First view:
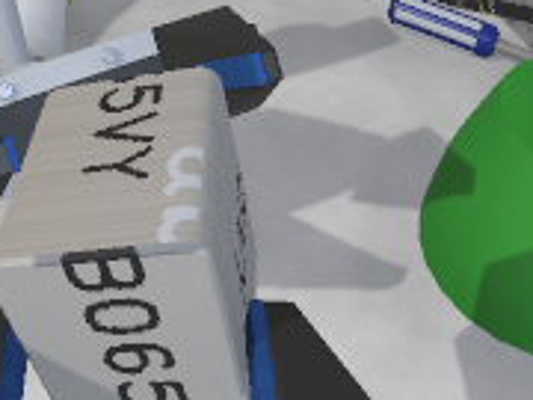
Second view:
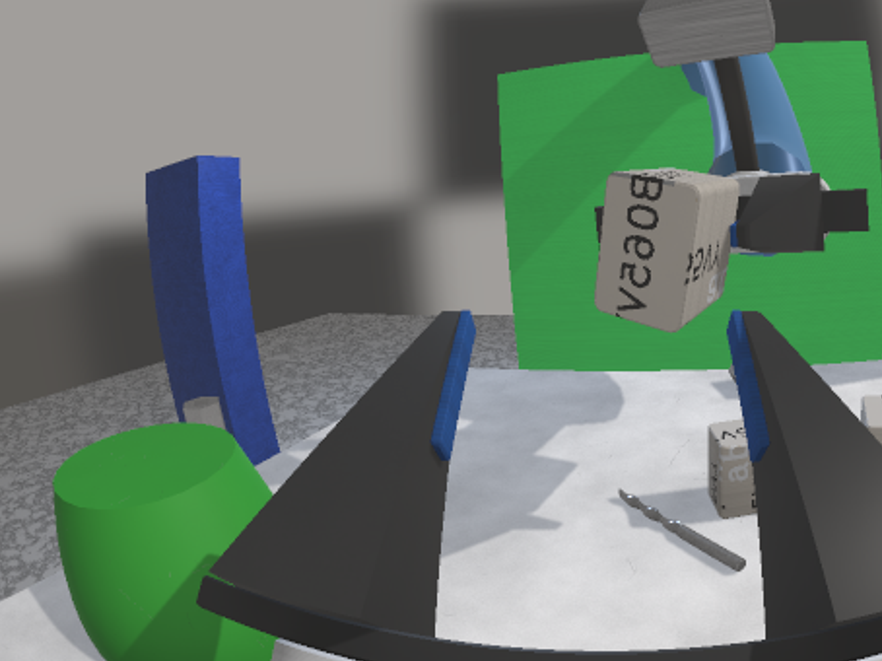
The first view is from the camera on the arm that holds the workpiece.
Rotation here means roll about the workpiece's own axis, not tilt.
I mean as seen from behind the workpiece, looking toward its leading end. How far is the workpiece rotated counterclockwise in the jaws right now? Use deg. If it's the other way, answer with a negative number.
14
